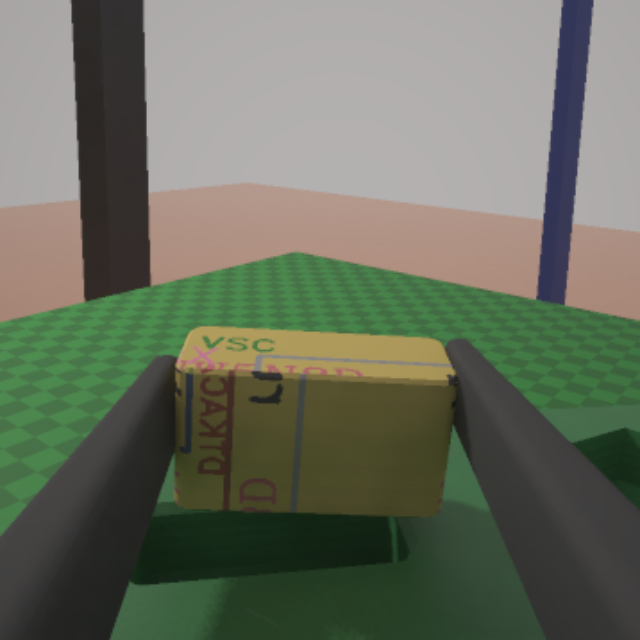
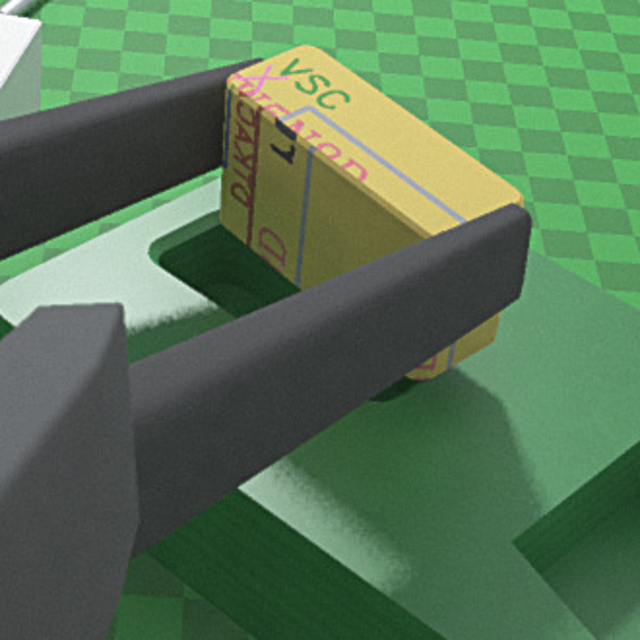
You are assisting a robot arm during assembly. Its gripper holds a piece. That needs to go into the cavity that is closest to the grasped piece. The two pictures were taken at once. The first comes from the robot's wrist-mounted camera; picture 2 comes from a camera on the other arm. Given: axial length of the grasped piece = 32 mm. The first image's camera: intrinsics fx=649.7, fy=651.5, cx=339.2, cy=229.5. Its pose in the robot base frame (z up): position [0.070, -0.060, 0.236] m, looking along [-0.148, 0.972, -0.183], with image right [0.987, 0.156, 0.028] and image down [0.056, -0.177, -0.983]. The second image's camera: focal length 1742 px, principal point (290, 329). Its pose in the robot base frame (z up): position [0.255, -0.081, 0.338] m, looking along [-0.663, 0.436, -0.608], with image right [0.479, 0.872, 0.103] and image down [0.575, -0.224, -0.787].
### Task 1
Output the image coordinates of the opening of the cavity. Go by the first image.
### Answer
(271, 530)
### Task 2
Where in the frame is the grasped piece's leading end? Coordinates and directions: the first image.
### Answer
(308, 483)
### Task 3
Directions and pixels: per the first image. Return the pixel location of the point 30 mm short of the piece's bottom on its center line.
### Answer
(318, 359)
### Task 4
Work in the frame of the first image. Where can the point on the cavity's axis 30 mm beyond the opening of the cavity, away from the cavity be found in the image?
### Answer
(272, 400)
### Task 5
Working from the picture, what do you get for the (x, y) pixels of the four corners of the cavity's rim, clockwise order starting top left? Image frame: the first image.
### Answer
(140, 509), (388, 491), (414, 553), (124, 579)
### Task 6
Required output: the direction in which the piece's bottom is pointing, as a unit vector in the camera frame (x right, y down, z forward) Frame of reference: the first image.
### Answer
[-0.08, 0.96, 0.26]
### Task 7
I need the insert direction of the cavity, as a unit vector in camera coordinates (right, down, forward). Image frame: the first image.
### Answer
[-0.03, 0.98, 0.18]
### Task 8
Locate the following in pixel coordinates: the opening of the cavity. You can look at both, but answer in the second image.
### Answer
(299, 299)
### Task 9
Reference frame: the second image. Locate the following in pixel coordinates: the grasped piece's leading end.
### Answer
(353, 276)
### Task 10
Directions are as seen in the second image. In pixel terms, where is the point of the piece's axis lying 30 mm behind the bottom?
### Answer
(370, 143)
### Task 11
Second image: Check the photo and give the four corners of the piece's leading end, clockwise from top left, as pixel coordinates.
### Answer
(216, 218), (296, 180), (498, 338), (417, 385)
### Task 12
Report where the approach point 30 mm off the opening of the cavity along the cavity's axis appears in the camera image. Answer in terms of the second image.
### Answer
(317, 162)
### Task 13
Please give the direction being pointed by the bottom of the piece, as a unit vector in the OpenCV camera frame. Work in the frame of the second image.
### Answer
[-0.07, 0.73, 0.68]
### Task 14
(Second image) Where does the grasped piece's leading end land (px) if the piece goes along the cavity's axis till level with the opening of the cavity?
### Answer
(347, 312)
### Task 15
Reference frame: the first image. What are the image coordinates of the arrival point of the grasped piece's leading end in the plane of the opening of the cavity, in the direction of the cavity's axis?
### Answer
(308, 516)
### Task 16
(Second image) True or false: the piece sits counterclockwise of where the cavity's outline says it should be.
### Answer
False.
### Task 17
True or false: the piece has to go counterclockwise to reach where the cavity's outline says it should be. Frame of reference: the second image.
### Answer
True.
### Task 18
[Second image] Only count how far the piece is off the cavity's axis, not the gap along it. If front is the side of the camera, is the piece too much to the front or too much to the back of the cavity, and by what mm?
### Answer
Too much to the front, 2 mm.
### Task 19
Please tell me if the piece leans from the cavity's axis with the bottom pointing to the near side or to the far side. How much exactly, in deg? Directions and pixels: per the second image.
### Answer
far side, 5.2°
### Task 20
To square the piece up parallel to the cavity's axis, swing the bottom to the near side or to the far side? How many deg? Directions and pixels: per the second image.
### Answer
near side, 5.2°
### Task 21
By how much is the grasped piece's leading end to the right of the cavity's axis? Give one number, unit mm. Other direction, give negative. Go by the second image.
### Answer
9
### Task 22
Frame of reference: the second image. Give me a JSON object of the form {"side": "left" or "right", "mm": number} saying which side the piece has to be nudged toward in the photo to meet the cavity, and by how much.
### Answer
{"side": "left", "mm": 9}
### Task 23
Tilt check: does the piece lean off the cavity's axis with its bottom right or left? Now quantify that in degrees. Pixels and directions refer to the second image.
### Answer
right, 1.2°
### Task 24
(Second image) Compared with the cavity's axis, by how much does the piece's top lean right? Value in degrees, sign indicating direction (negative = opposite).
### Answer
-1.2
